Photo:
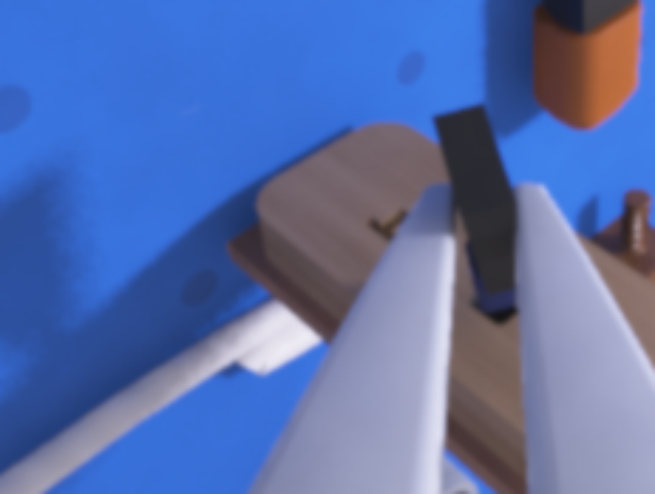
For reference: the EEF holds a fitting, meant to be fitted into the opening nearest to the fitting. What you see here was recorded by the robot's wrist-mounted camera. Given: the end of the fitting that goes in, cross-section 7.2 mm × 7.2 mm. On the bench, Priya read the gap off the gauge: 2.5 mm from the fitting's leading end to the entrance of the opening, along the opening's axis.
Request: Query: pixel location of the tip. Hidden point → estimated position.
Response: [498, 291]

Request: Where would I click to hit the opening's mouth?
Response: [499, 301]

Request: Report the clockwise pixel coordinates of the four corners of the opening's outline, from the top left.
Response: [465, 302], [499, 276], [533, 300], [500, 328]

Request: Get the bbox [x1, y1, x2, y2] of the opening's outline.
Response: [465, 276, 533, 328]

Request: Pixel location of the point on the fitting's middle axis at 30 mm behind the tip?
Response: [473, 162]

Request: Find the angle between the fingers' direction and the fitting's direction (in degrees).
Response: 66°

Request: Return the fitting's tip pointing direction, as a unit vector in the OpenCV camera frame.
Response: [0.13, 0.74, 0.66]

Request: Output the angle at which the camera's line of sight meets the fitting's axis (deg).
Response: 37°

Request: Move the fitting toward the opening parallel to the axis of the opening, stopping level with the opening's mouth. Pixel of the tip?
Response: [498, 301]

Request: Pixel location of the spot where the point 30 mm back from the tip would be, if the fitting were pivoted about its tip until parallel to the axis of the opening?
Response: [495, 145]

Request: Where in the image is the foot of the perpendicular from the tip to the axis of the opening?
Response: [499, 290]

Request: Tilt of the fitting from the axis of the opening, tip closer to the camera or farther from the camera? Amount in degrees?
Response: farther, 6°

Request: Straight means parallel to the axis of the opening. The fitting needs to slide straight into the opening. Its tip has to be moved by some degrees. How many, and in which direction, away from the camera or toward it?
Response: 6 degrees, toward the camera.

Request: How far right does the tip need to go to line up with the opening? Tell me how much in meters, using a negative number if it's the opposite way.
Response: 0.0002

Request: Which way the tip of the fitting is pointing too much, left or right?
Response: It points too much to the right.

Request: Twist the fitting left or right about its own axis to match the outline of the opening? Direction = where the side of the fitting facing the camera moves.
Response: right

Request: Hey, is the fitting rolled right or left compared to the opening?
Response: left

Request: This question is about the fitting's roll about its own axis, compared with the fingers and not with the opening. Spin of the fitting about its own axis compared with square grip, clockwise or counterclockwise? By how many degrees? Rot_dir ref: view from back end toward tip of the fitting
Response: counterclockwise, 13°

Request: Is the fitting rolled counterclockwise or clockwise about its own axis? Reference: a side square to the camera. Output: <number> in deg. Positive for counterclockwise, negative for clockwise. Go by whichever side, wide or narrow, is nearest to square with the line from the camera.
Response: 5
